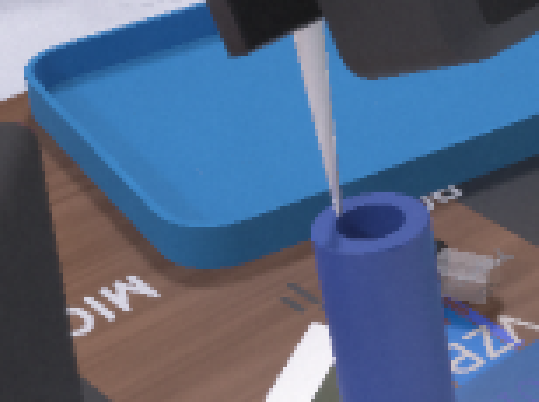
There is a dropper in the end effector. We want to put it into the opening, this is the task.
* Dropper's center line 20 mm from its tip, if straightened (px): x=324, y=123
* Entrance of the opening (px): x=370, y=221
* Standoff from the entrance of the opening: 0.2 mm
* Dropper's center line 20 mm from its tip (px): x=325, y=128
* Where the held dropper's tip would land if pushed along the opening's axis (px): x=339, y=213
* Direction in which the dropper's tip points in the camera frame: [0.09, 0.78, 0.61]
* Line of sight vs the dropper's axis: 55 degrees

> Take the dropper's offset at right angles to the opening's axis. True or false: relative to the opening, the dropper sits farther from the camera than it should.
True

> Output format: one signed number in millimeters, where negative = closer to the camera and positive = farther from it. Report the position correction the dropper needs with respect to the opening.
-5.0

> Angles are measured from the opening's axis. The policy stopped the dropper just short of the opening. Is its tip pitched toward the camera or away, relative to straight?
Its tip is pitched away from the camera.

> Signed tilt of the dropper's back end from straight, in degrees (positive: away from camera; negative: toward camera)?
-5°

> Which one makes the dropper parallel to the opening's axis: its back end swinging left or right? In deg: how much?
0 degrees
